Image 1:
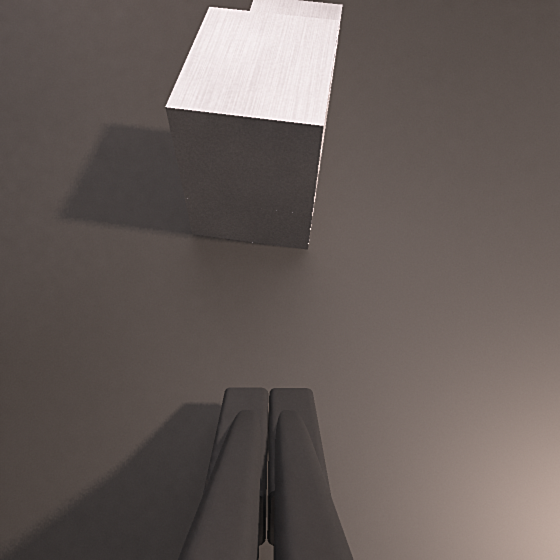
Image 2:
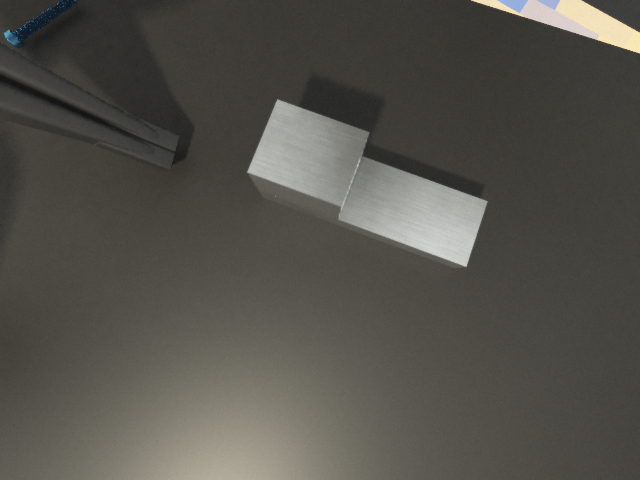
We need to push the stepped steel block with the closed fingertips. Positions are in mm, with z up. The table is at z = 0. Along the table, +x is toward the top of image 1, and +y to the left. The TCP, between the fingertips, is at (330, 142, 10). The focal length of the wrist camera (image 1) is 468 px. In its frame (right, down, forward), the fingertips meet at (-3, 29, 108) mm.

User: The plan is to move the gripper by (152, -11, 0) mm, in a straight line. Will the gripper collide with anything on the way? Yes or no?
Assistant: Yes

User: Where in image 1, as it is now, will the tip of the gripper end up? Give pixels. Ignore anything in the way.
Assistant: (301, 37)
